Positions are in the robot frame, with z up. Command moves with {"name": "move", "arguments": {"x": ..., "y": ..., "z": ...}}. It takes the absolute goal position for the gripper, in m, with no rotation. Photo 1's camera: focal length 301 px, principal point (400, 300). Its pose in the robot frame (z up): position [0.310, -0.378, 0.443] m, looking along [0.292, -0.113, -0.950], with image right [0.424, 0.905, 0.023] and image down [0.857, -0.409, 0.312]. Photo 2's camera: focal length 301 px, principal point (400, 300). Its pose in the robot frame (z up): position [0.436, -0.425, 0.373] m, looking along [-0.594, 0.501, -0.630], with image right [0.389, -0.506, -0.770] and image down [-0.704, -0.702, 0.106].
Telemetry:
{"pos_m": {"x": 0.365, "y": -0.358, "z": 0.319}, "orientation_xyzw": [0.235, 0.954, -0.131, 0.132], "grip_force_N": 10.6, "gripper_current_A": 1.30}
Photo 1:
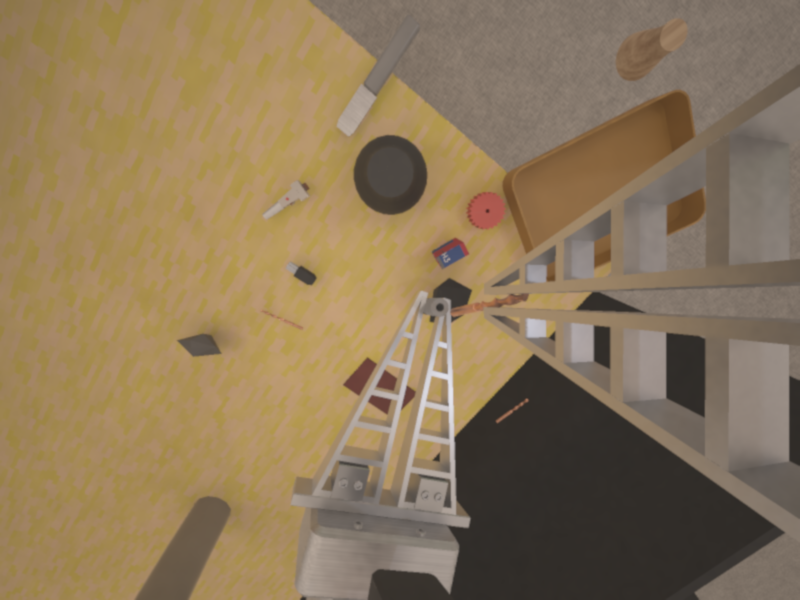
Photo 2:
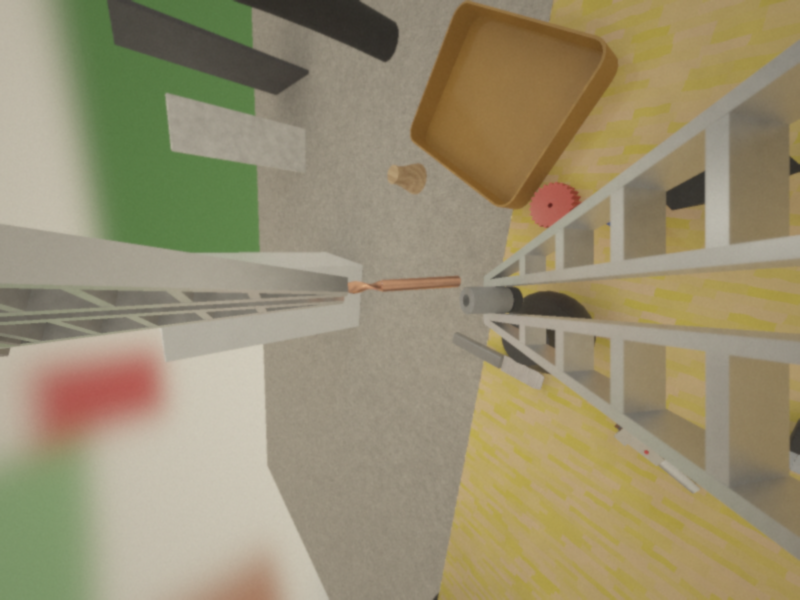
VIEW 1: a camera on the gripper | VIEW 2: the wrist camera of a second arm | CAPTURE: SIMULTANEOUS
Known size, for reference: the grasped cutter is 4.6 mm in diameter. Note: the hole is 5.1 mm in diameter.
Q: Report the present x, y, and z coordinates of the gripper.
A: {"x": 0.365, "y": -0.358, "z": 0.319}
